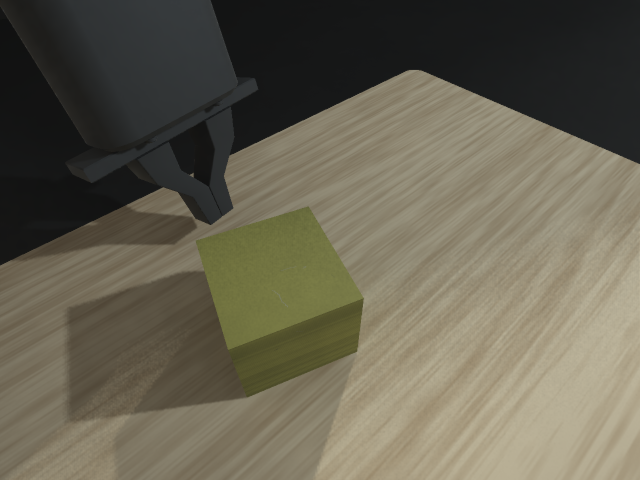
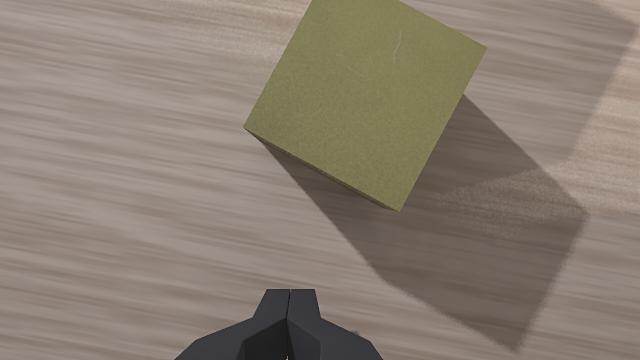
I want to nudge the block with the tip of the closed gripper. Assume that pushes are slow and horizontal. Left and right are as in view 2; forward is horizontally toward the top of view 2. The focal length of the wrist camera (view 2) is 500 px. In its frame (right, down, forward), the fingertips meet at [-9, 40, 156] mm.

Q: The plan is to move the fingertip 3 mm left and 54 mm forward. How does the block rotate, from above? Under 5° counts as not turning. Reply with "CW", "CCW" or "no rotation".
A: CW

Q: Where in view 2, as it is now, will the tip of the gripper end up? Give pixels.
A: [283, 134]

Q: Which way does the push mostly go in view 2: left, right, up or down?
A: up
